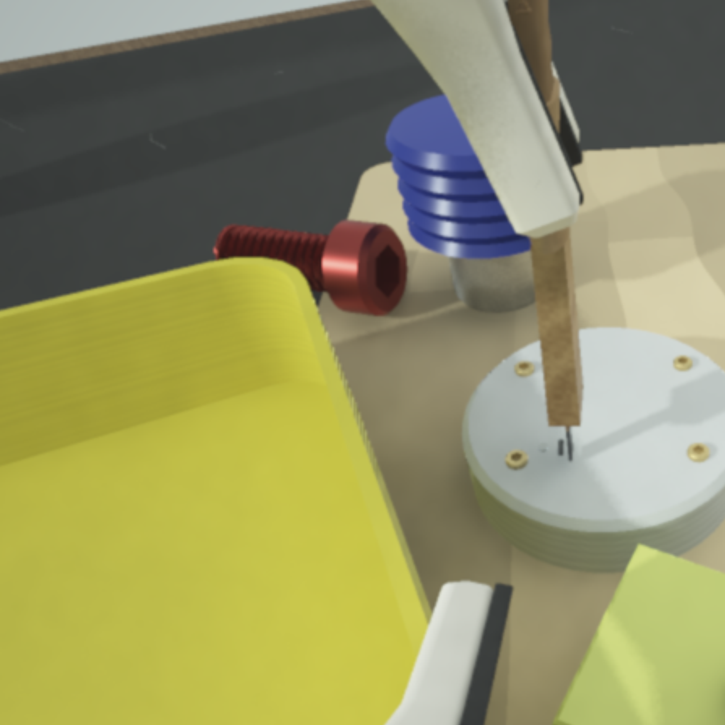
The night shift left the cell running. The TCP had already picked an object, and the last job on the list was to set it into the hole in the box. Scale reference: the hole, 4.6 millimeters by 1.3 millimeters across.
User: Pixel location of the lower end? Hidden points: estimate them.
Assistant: (571, 453)
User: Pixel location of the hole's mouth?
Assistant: (560, 447)
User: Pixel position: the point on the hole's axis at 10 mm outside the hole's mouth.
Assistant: (556, 410)
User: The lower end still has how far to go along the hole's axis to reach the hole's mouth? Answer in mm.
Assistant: 1.4 mm
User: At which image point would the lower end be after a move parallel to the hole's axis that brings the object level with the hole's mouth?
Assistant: (571, 458)
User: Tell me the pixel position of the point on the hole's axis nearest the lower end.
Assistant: (560, 442)
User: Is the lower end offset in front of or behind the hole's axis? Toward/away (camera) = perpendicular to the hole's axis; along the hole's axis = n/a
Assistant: in front
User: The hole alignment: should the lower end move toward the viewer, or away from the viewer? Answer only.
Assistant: away
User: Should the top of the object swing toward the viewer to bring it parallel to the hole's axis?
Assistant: no
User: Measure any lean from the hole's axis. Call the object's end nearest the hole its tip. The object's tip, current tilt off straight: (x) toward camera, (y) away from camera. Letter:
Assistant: y
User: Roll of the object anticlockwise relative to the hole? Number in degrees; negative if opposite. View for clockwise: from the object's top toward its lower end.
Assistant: -3
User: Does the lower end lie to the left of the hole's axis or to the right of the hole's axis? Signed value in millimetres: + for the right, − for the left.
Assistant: 1.9
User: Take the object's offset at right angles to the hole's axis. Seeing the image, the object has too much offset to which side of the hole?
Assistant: The right
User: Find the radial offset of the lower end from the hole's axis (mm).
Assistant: 3.8 mm
